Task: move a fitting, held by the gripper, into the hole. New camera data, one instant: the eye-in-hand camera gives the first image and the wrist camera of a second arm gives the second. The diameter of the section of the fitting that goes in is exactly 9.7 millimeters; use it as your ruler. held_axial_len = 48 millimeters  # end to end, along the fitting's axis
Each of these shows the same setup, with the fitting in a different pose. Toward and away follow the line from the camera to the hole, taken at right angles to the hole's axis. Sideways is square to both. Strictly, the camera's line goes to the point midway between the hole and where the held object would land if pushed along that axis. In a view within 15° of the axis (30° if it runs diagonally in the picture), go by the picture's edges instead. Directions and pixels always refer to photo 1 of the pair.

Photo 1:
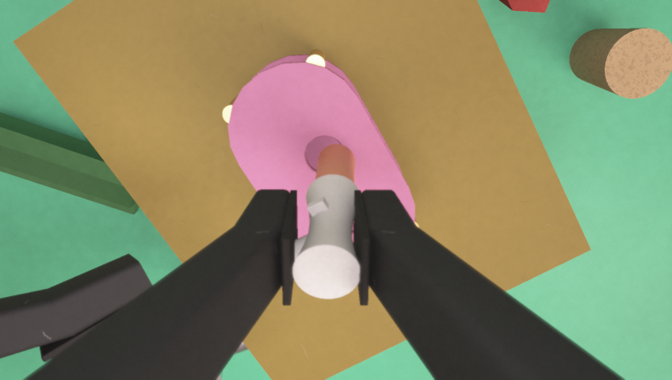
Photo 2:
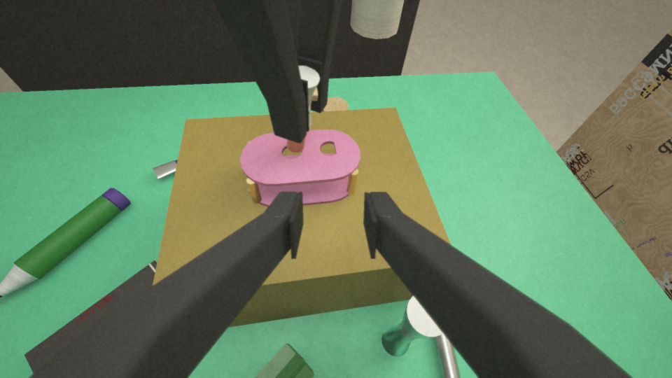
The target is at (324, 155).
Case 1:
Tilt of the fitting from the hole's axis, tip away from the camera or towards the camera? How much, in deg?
Towards, 10°
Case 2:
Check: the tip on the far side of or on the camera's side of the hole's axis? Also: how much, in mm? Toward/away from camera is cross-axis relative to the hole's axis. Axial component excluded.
Far side, 0.8 mm
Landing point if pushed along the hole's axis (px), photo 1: (336, 158)

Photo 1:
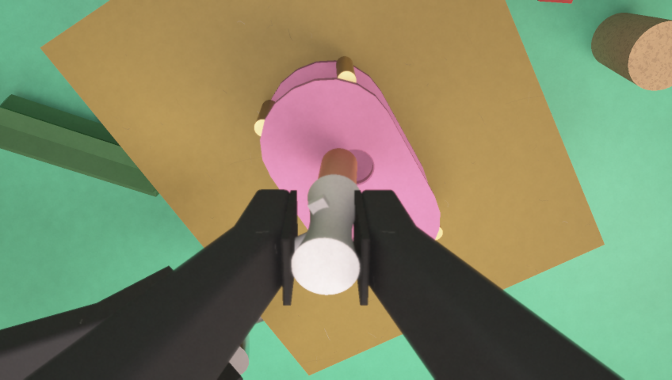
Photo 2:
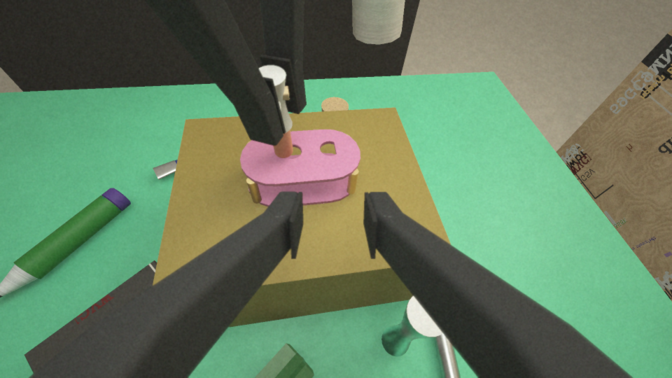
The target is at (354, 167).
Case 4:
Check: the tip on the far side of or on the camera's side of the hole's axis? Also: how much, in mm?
Camera's side, 2.7 mm
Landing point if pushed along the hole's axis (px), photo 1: (339, 159)

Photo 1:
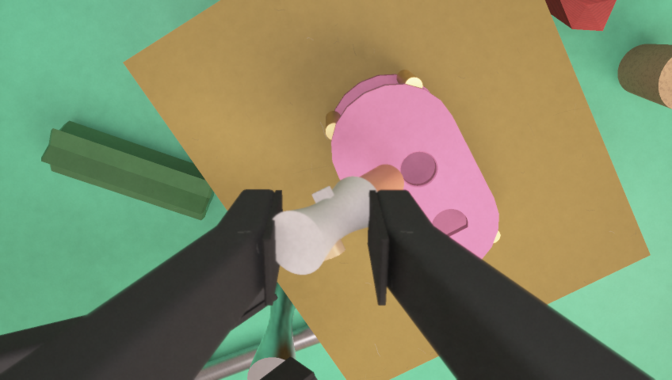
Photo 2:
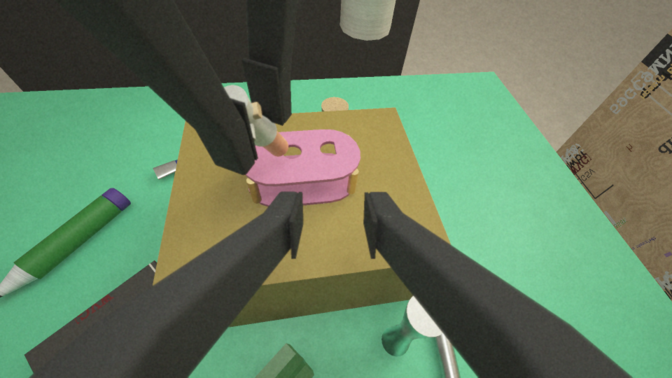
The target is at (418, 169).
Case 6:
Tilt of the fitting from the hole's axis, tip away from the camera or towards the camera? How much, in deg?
Away, 15°
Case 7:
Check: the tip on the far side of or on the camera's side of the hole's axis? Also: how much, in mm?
Camera's side, 5.1 mm
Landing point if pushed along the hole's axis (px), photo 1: (382, 167)
